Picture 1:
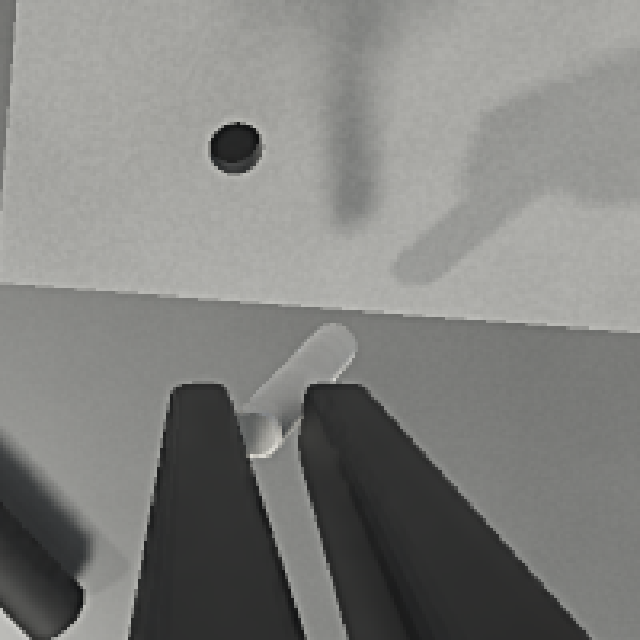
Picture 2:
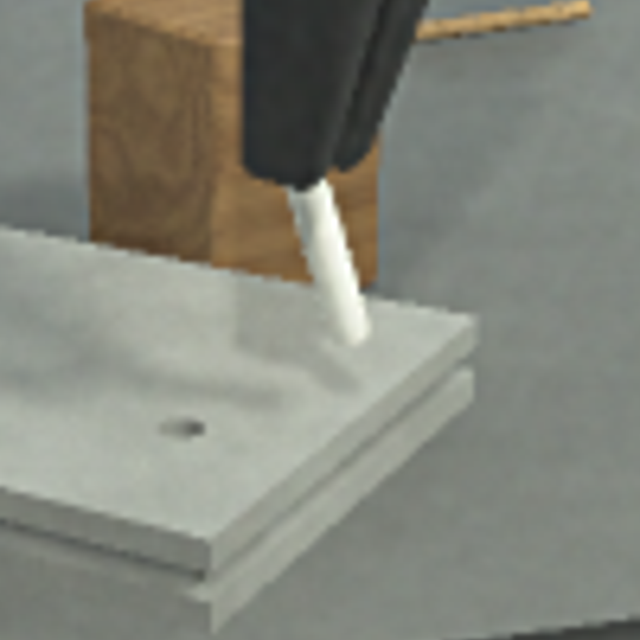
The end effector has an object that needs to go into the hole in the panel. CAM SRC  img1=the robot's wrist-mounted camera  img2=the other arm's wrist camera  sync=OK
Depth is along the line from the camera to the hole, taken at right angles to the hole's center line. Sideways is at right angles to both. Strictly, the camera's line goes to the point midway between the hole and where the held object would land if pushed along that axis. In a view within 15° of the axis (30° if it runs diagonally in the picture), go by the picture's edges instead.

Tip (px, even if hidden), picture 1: (334, 345)
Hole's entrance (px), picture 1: (236, 148)
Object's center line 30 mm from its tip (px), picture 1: (270, 416)
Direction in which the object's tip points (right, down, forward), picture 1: [0.42, -0.29, 0.86]
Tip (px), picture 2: (350, 335)
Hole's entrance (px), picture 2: (180, 428)
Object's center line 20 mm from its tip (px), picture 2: (315, 215)
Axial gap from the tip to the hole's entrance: 12.5 mm
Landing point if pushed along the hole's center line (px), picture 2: (348, 421)
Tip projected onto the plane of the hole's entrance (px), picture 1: (321, 304)
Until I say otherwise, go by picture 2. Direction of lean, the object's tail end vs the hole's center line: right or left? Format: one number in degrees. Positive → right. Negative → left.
-15
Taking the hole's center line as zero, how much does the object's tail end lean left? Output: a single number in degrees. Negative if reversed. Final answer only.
15
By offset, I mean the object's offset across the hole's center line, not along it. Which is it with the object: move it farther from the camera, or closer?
Move it closer to the camera, 2.9 mm.
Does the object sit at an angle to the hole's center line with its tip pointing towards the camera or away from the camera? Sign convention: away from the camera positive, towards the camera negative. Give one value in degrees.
16
